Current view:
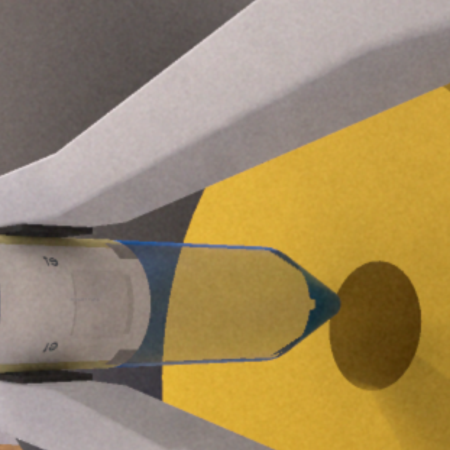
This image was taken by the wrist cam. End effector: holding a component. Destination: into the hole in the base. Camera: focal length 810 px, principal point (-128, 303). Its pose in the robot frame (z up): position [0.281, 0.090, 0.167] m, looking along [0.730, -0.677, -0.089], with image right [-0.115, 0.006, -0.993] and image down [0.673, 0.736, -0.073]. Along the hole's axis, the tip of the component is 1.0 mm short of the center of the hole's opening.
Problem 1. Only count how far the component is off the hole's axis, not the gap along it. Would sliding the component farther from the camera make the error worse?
Yes
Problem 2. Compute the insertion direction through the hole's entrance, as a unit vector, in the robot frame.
[0.00, 0.00, -1.00]
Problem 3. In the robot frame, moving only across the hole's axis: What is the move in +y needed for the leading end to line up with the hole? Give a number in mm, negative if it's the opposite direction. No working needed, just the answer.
10
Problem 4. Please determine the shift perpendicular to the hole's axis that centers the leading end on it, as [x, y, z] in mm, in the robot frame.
[-5.6, 10.4, 0.0]
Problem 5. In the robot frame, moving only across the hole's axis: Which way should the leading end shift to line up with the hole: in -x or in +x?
-x
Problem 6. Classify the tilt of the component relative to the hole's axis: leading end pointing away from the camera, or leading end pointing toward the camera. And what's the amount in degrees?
19° away
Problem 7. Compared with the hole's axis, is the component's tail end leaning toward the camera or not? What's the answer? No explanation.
Yes
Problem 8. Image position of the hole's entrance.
(371, 325)
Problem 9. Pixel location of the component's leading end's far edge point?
(315, 303)
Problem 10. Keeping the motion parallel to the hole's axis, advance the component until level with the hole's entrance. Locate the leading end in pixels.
(333, 304)
